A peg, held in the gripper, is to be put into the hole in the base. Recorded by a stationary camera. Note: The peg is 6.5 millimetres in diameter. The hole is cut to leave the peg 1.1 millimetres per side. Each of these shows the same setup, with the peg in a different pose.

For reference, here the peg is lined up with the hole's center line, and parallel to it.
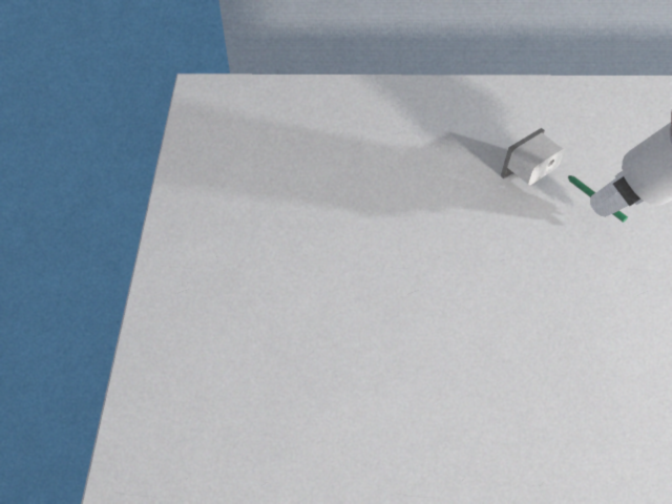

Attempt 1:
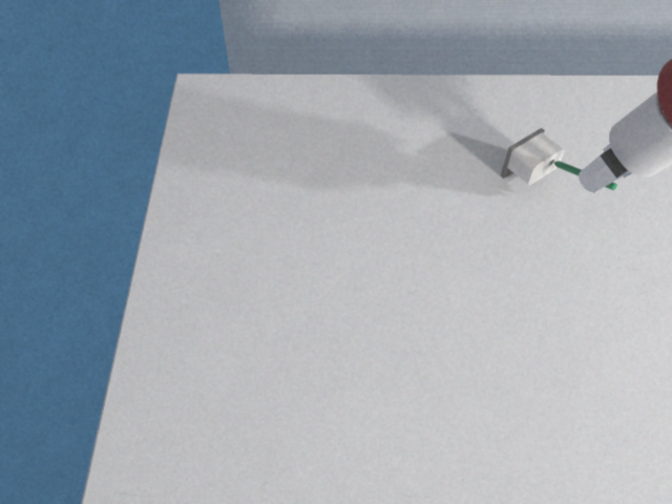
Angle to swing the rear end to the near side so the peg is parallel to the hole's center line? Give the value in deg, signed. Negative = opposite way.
-14.1
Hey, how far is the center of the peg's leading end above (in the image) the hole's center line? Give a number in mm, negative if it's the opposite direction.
2.2

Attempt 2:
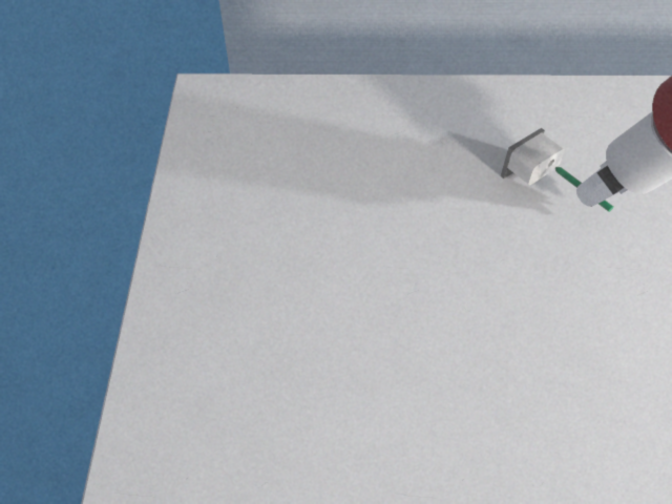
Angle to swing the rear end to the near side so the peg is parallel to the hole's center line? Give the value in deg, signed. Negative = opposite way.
-0.5
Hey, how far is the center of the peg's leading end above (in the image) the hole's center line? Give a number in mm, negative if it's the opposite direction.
-0.7

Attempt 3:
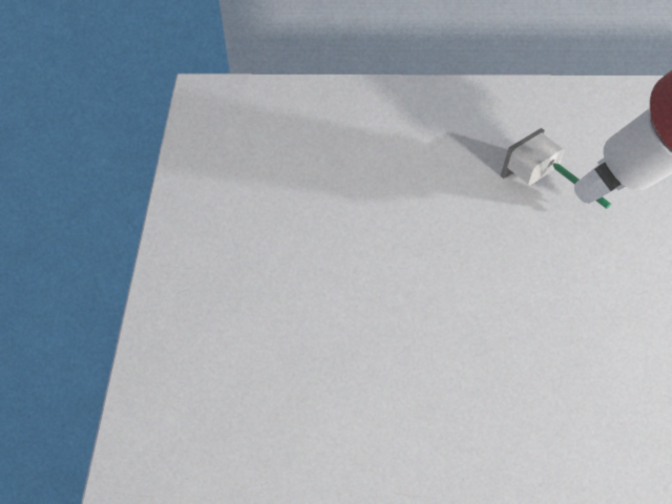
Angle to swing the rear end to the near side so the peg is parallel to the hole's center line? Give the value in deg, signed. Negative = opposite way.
0.1
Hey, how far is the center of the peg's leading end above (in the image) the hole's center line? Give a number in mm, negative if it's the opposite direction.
0.6
